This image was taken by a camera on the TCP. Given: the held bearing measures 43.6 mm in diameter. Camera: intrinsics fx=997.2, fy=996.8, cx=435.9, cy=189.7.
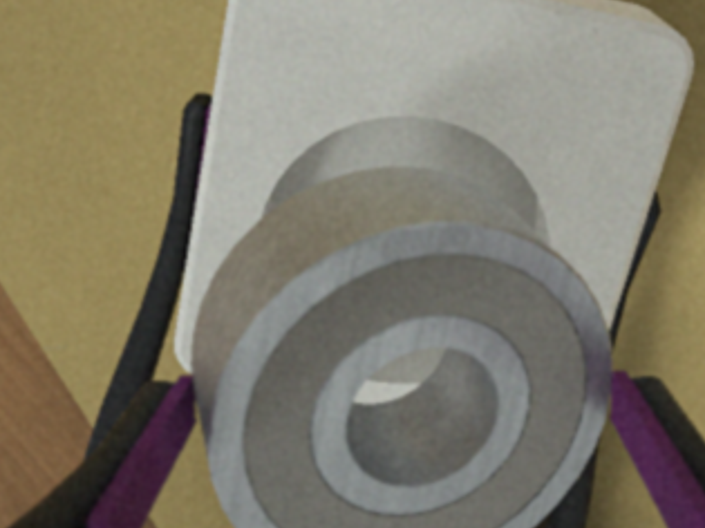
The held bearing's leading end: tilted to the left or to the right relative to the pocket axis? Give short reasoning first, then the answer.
Leading end at [381, 342]
10 mm back along its center line: [406, 386]
If it were straight, that would be at [379, 387]
The difference has a component of 26.8 px to the right
At about 9.28 px/mm, that's 26.8 / 9.28 = 2.9 mm
Its back end leans asin(2.9 / 10) = 17° that way, so its leading end points to the left
Answer: Left
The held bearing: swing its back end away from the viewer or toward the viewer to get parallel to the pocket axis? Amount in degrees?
0°
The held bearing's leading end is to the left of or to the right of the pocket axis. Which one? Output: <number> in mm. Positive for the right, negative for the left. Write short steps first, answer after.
Leading end at [381, 342], pocket at [403, 256]
Gap along the axis ≈ 33.4 mm
Pushed straight in, it lands at [385, 231]
Its miss has a component of 18.4 px to the left
Scale that way ≈ 6.71 px/mm
Offset = 18.4 / 6.71 = 2.7 mm
Answer: -2.7
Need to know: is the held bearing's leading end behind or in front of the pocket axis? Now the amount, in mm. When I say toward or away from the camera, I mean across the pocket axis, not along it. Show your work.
Leading end at [381, 342], pocket at [403, 256]
Gap along the axis ≈ 33.4 mm
Pushed straight in, it lands at [385, 231]
Its miss has a component of 25.0 px toward the viewer
Scale that way ≈ 6.16 px/mm
Offset = 25.0 / 6.16 = 4.1 mm
Answer: In front, 4.1 mm
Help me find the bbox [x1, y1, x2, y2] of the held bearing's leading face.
[191, 166, 550, 497]
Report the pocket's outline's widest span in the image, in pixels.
292 px
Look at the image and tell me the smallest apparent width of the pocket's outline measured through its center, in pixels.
266 px
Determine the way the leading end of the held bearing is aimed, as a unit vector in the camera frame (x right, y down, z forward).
[-0.32, -0.35, 0.88]
